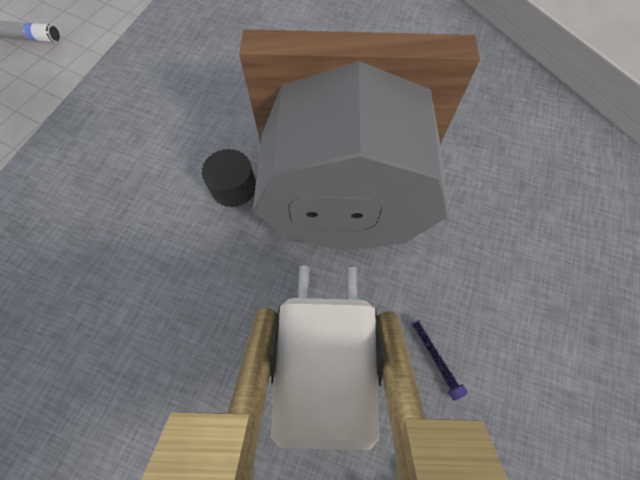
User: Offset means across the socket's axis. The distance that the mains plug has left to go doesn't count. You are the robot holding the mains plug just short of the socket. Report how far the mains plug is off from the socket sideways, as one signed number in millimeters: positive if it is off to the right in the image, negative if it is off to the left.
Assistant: -2.1 mm

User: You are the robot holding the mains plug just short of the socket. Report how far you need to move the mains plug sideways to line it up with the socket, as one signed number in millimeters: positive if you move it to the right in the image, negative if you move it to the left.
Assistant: +2.1 mm

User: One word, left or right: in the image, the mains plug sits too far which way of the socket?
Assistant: left

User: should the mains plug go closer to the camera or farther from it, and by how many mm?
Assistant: closer to the camera, 1.6 mm
